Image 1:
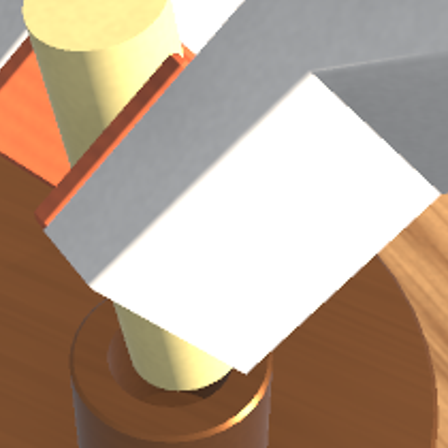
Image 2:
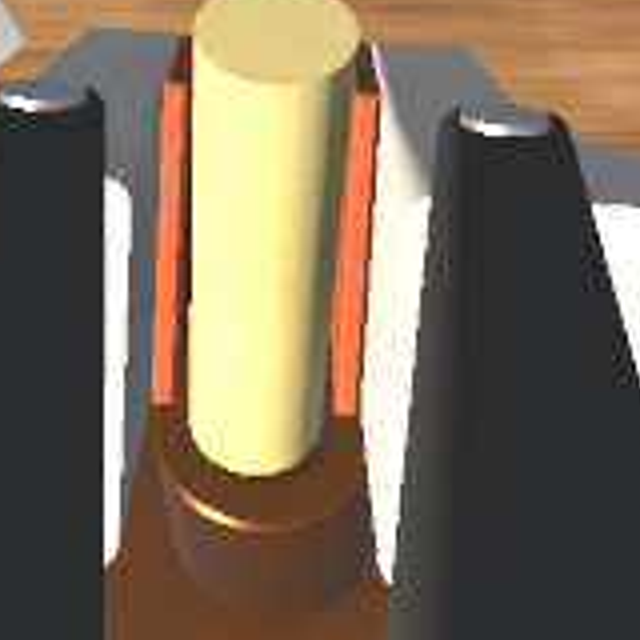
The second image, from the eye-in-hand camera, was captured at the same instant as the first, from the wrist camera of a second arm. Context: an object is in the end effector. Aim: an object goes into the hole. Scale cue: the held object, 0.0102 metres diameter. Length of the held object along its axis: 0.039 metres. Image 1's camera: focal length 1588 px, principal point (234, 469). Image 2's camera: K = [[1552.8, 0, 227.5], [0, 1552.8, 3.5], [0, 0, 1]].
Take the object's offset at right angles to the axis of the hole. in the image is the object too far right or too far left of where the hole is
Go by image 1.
too far right
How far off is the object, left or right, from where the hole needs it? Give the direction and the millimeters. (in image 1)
1.4 mm right
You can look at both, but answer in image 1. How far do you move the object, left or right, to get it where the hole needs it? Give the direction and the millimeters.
1.4 mm left
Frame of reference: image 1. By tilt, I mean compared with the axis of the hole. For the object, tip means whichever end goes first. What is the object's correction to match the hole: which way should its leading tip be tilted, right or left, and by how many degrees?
Left, 8.8 degrees
